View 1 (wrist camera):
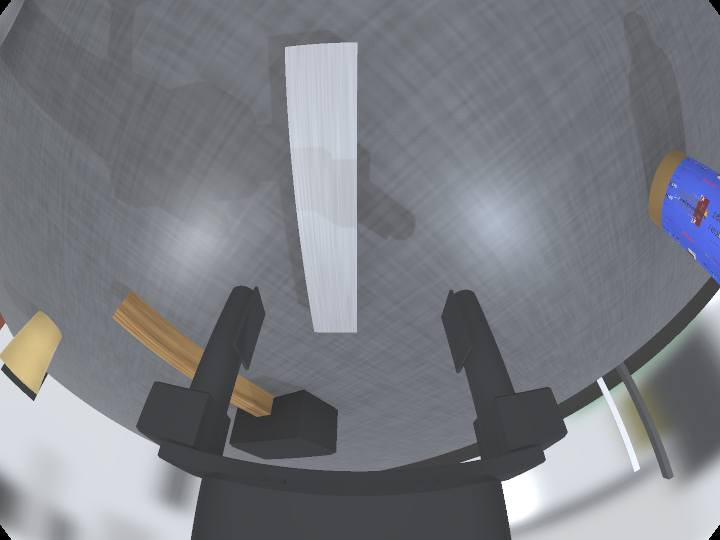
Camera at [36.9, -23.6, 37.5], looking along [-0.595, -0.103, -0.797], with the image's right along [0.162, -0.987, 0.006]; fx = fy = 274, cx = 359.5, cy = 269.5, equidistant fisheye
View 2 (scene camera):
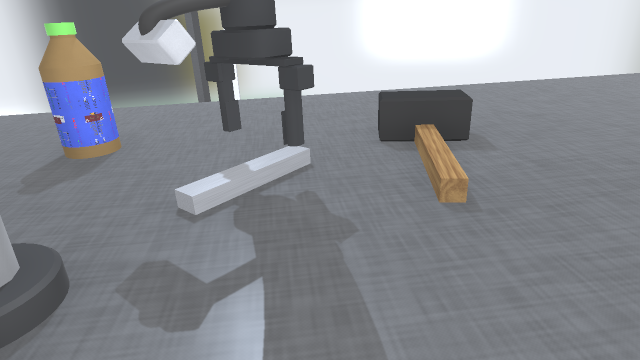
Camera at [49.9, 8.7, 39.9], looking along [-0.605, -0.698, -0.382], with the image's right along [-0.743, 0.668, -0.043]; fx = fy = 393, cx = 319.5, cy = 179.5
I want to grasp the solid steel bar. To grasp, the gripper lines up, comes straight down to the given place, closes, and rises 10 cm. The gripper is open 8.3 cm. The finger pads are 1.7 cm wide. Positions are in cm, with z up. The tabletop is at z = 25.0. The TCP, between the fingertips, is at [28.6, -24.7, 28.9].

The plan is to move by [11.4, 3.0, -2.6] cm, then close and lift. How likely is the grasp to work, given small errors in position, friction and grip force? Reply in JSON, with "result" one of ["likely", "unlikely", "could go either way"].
{"result": "unlikely"}
